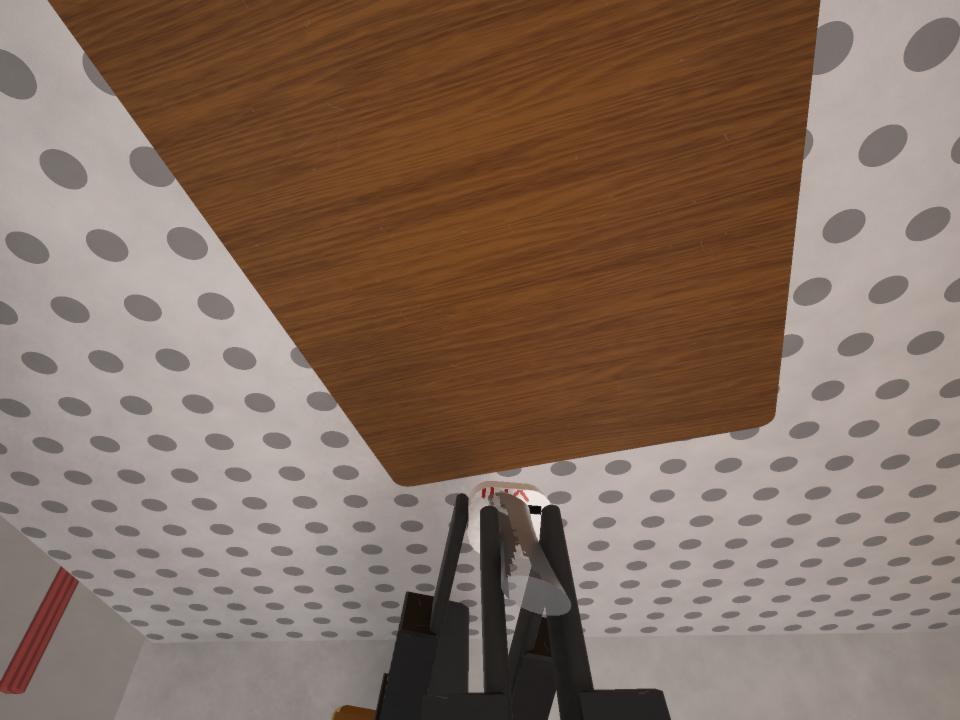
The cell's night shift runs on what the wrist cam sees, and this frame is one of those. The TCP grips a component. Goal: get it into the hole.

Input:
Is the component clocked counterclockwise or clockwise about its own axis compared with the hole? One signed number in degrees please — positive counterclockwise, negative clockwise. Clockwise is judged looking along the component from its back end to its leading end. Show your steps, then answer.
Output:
Across its leading end, its midline runs from [499, 492] to [512, 497]
Matched to the hole, that would run from [498, 494] to [512, 495]
So it's rolled about 15° clockwise
=> -15
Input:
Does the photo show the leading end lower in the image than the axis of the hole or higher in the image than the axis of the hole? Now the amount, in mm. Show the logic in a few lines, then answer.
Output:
Leading end at [505, 495], hole at [532, 509]
Gap along the axis ≈ 4.7 mm
Pushed straight in, it lands at [504, 493]
Its miss has a component of 16.7 px up in the image
Scale that way ≈ 2.93 px/mm
Offset = 16.7 / 2.93 = 5.7 mm
=> 5.7 mm higher
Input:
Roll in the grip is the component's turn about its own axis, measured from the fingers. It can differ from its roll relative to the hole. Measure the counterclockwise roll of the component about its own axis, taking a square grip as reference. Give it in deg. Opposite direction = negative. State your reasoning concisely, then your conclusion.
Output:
Across its leading end, its midline runs from [499, 492] to [512, 497]
Square in the fingers, that would run from [498, 495] to [512, 495]
So it's rolled about 21° clockwise
=> -21
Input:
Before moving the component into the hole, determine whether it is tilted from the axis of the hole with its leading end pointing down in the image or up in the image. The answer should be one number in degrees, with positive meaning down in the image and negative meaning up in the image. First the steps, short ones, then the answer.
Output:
Leading end at [505, 495]
50 mm back along its center line: [518, 538]
If it were straight, that would be at [521, 527]
The difference has a component of 11.1 px down in the image
At about 4.05 px/mm, that's 11.1 / 4.05 = 2.7 mm
Its back end leans asin(2.7 / 50) = 3° that way, so its leading end points up in the image
=> -3
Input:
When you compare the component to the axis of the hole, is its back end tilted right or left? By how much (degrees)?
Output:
1 degree left
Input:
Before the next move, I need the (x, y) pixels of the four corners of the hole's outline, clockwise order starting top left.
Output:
[525, 505], [541, 506], [540, 514], [524, 513]
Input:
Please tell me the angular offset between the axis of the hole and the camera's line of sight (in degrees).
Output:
12
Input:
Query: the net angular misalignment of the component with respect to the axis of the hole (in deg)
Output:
3
